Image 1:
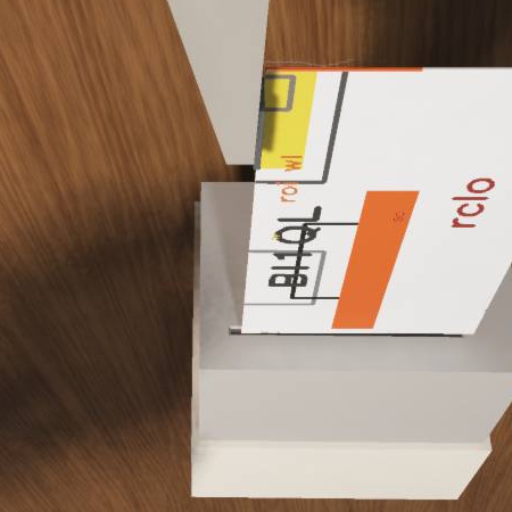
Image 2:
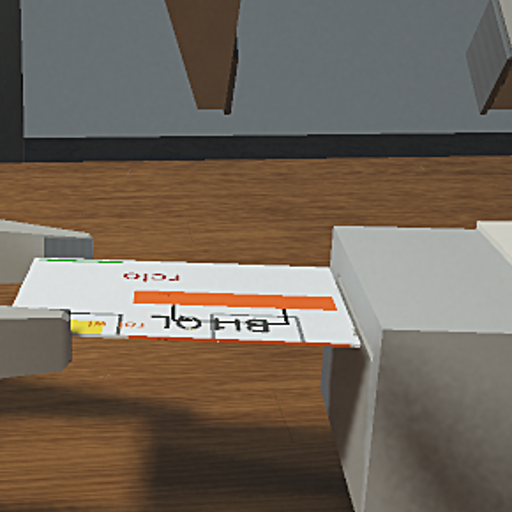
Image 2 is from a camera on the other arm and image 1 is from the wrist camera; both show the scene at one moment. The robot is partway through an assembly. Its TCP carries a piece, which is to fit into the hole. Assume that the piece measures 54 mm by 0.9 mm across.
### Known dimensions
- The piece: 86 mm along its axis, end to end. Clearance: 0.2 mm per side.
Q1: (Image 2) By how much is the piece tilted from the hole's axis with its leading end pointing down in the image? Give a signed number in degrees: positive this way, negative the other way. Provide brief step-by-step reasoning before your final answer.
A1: Leading end at (343, 303)
50 mm back along its center line: (153, 296)
If it were straight, that would be at (153, 297)
The difference has a component of 1.1 px up in the image
At about 3.77 px/mm, that's 1.1 / 3.77 = 0.3 mm
Its tail end leans asin(0.3 / 50) = 0° that way
So: 0

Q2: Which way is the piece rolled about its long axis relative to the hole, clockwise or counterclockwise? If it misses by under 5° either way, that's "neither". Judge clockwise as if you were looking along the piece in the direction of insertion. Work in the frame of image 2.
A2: neither

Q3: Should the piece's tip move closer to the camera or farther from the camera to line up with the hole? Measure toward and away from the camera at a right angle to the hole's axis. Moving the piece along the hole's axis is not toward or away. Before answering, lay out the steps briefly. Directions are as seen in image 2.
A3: Image 2: leading end at (343, 303), hole at (353, 311)
Image 1: leading end at (357, 332), hole at (346, 331)
Let g be the gap along the axis, d the offset away from image 2's camera, and s the offset downward in image 2
s ≈ -2.1 mm
In image 2 it looks 2.5 mm out along the axis: 0.98 g + 0.18 d = 2.5
In image 1 it looks 2.4 mm across the axis (right is positive): 0.77 d - 0.64 s = 2.4
Solving: g = 2.3 mm, d = 1.4 mm
So: Closer
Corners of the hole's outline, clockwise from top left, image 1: (235, 327), (457, 330), (458, 335), (235, 332)
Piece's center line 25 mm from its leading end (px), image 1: (374, 275)
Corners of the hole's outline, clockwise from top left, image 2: (338, 274), (371, 352), (371, 357), (338, 278)
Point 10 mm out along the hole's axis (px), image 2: (314, 310)
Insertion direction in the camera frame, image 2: [1.00, 0.03, -0.05]
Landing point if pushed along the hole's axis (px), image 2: (352, 303)
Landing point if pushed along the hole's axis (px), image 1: (355, 336)
